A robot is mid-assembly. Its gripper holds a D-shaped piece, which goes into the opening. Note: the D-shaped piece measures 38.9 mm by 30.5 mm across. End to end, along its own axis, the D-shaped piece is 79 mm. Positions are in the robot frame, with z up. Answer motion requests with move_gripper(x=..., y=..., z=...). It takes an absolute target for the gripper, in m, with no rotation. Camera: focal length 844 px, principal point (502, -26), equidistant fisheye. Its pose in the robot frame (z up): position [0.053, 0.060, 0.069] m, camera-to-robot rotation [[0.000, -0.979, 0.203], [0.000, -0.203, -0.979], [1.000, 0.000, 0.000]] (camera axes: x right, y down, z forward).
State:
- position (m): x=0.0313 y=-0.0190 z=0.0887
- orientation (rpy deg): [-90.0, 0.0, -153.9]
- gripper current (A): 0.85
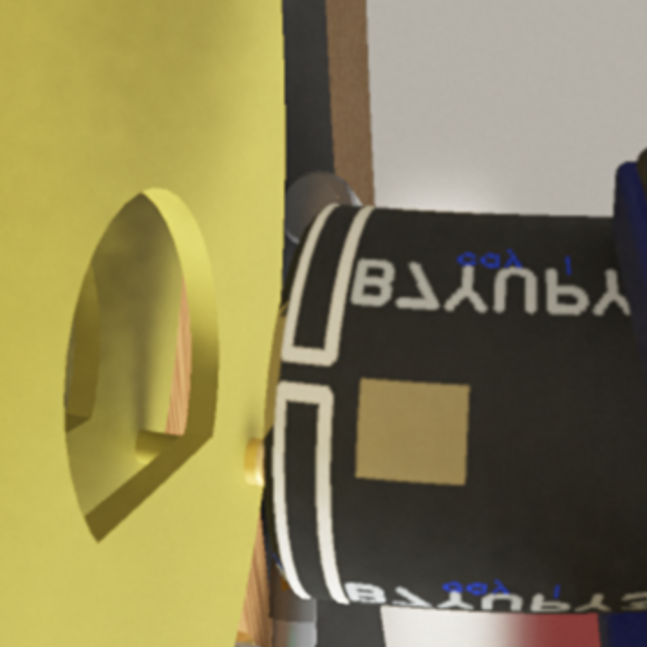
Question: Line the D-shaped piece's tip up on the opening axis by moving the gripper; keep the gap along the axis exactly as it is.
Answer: move_gripper(x=0.0313, y=-0.0202, z=0.0887)
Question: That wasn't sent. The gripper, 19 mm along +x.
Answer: move_gripper(x=0.0503, y=-0.0190, z=0.0887)
